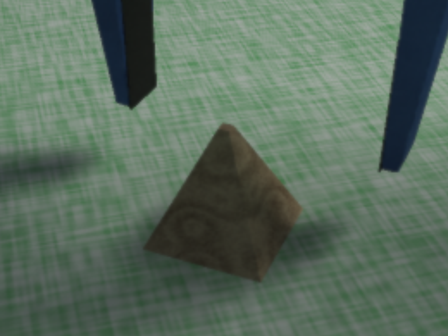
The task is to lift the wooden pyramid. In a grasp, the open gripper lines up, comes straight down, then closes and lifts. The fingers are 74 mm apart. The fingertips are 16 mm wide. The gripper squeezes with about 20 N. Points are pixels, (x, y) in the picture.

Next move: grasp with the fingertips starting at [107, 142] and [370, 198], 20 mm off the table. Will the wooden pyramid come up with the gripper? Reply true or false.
true
